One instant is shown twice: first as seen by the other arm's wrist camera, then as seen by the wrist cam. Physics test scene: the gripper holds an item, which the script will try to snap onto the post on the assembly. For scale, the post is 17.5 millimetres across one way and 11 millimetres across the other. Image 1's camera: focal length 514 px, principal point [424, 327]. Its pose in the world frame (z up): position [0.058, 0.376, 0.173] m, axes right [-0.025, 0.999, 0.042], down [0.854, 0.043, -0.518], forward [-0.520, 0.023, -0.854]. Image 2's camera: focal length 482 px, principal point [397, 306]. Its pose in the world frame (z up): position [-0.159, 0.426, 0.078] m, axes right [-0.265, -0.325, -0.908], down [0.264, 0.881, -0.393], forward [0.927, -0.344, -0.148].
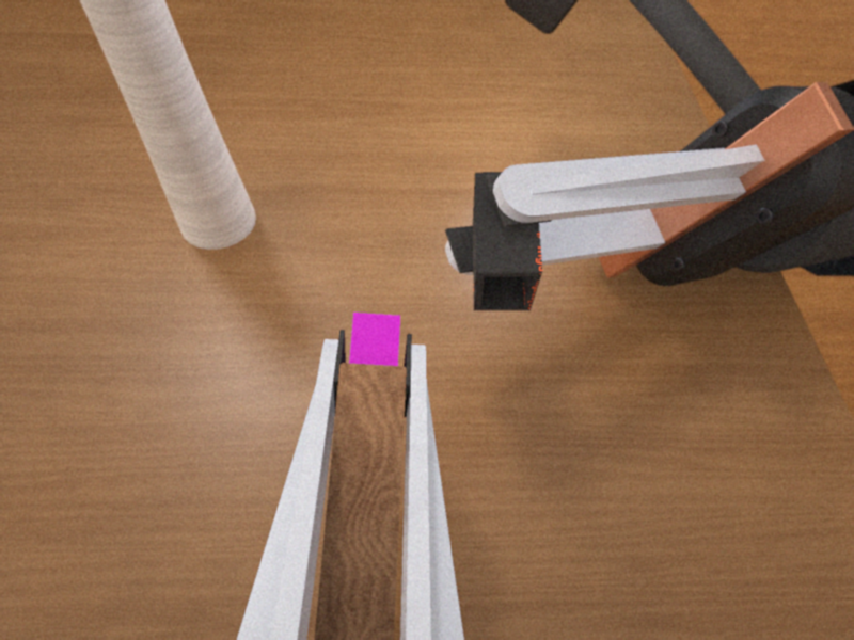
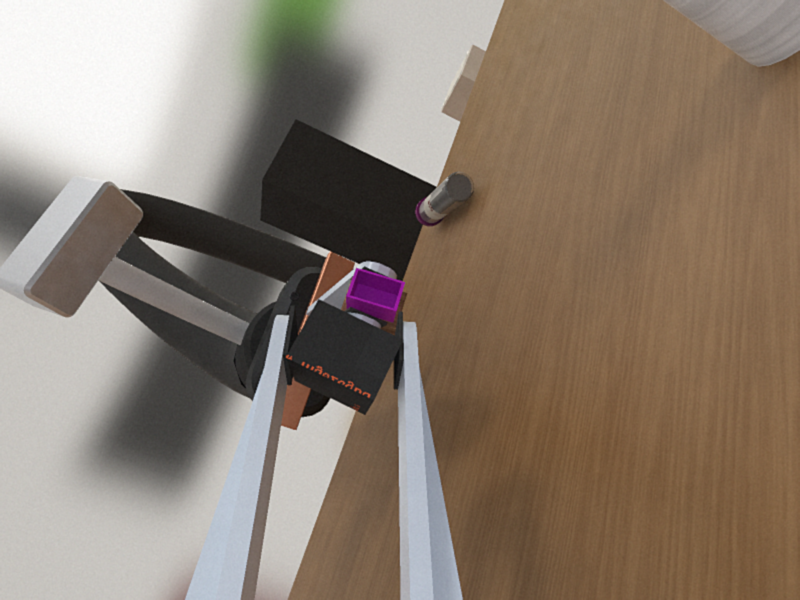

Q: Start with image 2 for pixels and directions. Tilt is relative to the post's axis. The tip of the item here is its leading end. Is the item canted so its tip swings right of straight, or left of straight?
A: Left
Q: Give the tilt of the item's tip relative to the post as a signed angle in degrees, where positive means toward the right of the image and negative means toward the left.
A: -2°
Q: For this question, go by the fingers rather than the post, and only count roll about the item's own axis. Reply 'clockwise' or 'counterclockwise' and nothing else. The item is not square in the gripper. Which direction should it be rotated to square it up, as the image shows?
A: counterclockwise
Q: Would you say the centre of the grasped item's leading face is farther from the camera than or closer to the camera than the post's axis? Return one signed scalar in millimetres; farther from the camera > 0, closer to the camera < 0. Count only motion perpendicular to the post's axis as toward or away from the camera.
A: -31.6
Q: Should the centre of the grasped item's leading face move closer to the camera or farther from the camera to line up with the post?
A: Farther
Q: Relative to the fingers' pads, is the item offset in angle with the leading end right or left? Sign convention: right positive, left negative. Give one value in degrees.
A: -2
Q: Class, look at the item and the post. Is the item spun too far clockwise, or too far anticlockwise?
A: clockwise
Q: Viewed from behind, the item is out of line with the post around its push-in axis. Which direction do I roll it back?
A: Counterclockwise
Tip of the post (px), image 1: [376, 326]
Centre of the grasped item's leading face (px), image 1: [505, 293]
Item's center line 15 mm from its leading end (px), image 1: [503, 244]
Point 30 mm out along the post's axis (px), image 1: [384, 223]
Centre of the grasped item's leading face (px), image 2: [342, 373]
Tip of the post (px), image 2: [375, 289]
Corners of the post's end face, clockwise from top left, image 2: [356, 267], [405, 282], [396, 311], [346, 296]
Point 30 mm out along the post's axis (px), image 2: [381, 249]
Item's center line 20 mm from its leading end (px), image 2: [344, 358]
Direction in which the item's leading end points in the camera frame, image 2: [-0.13, 0.32, 0.94]
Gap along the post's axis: 11.1 mm
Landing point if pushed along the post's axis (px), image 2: [343, 380]
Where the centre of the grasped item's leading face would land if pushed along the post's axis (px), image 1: [506, 333]
